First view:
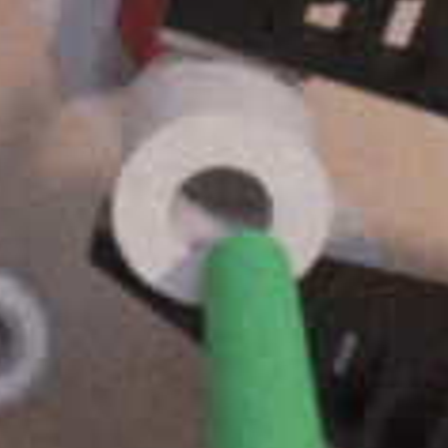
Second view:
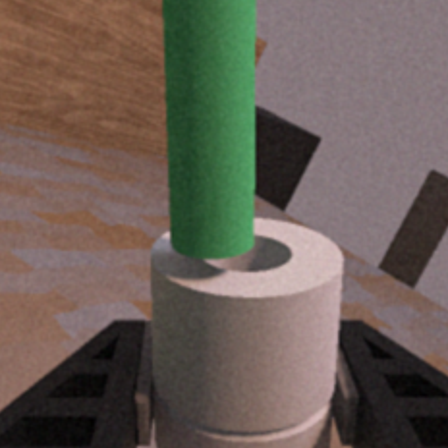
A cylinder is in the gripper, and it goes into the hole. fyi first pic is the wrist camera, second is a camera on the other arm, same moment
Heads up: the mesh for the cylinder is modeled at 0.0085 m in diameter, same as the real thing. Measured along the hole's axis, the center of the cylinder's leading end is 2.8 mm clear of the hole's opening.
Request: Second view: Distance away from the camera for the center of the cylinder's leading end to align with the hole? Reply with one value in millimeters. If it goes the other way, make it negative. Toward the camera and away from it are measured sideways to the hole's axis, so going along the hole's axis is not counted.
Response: 3.9
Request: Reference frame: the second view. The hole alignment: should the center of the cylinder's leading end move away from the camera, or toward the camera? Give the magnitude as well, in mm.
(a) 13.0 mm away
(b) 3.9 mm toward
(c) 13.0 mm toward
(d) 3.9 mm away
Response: d
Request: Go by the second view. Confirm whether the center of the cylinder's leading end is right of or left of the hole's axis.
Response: Left
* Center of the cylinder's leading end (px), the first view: (247, 269)
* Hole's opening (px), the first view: (221, 213)
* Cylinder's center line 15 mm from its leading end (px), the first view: (256, 355)
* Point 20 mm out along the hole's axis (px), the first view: (228, 317)
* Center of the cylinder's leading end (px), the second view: (212, 241)
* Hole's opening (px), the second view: (245, 251)
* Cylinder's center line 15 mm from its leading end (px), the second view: (210, 96)
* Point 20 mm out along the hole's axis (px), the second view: (249, 67)
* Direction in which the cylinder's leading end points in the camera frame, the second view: [0.02, 0.96, 0.30]
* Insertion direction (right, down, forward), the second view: [0.00, 0.96, 0.28]
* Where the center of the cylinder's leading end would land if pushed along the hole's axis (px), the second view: (212, 266)
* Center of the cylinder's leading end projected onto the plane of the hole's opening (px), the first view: (246, 256)
